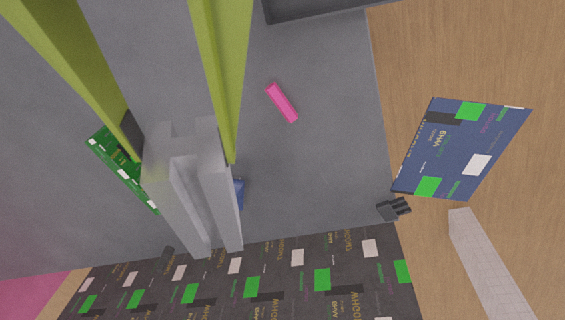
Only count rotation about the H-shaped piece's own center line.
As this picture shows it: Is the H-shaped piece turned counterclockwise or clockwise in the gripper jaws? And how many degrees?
counterclockwise, 11.6°

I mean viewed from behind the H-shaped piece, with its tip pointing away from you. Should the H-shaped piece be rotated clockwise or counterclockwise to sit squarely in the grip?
clockwise

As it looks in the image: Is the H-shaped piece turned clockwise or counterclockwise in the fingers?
counterclockwise

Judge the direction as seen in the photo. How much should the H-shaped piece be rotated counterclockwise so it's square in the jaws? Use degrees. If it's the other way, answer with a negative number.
-11.6
